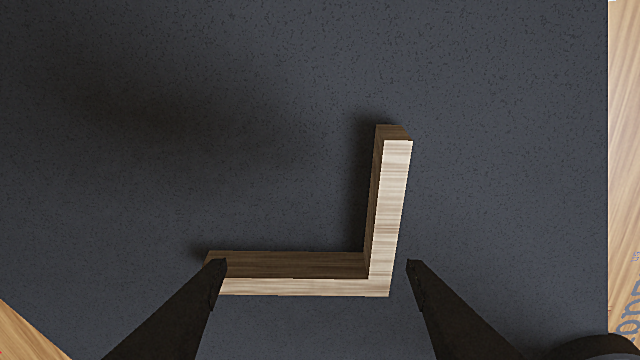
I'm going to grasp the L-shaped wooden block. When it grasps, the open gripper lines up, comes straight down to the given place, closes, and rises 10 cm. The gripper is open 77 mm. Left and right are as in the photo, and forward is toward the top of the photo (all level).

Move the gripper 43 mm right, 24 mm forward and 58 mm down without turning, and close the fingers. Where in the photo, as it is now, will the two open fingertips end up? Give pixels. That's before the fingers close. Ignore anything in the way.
(325, 158) and (463, 160)

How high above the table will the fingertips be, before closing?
18 mm

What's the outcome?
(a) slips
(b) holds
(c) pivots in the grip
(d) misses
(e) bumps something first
b

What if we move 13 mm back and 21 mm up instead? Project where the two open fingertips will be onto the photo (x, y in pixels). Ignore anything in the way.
(217, 326) and (415, 326)

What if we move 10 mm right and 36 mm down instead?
(263, 216) and (409, 217)

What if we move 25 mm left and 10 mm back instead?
(173, 281) and (347, 282)

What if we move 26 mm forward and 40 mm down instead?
(240, 168) and (393, 169)

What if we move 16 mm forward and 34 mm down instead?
(239, 192) and (393, 193)

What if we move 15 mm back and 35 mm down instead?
(246, 240) and (387, 241)

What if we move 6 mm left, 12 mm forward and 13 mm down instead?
(217, 223) and (389, 224)

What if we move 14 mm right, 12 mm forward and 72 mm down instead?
(276, 167) and (403, 168)
